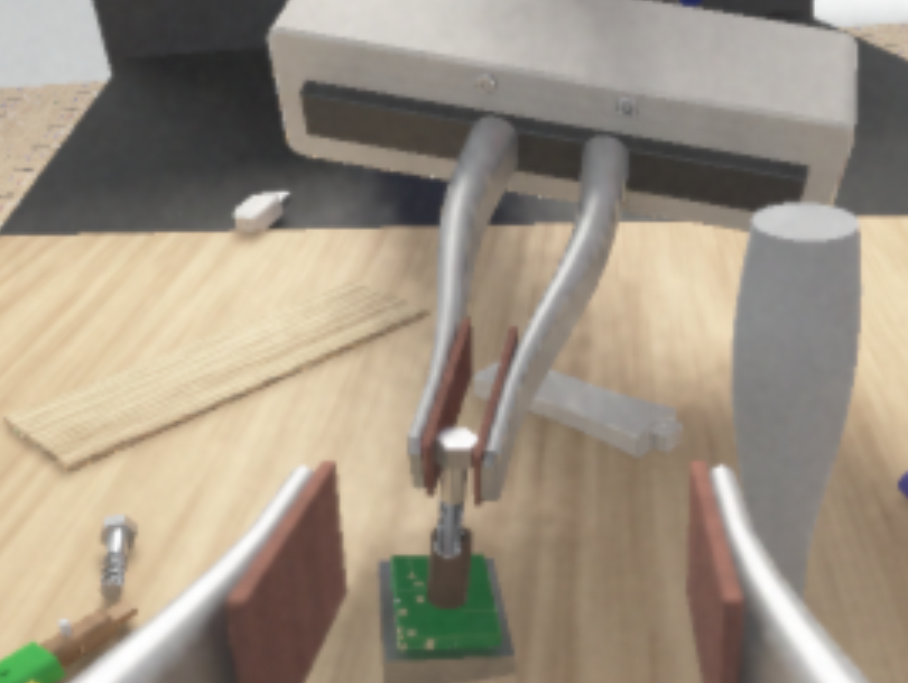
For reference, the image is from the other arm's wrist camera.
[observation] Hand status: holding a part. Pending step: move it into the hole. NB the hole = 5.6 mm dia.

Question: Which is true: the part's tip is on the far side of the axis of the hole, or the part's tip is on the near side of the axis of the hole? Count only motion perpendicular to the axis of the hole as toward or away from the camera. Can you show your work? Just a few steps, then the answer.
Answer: Tip at (447, 550), hole at (452, 535)
Gap along the axis ≈ 1.4 mm
Pushed straight in, it lands at (447, 556)
Its miss has a component of 20.9 px to the near side
Scale that way ≈ 2.91 px/mm
Offset = 20.9 / 2.91 = 7.2 mm
=> near side

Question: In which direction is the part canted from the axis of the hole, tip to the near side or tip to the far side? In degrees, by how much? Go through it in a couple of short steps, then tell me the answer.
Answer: If it were straight, the part would be seen about 54° from end-on
It's seen about 54° from end-on
Its tail end leans 54 - 54 = 0°
=> 0°

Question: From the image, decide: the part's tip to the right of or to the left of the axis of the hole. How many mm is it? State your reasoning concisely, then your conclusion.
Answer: Tip at (447, 550), hole at (452, 535)
Gap along the axis ≈ 1.4 mm
Pushed straight in, it lands at (447, 556)
Its miss has a component of 3.1 px left
Scale that way ≈ 4.97 px/mm
Offset = 3.1 / 4.97 = 0.6 mm
=> left, 0.6 mm
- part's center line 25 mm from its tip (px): (457, 442)
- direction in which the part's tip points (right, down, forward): [-0.14, 0.86, 0.49]
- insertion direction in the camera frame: [-0.14, 0.86, 0.49]
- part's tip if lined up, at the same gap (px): (452, 529)
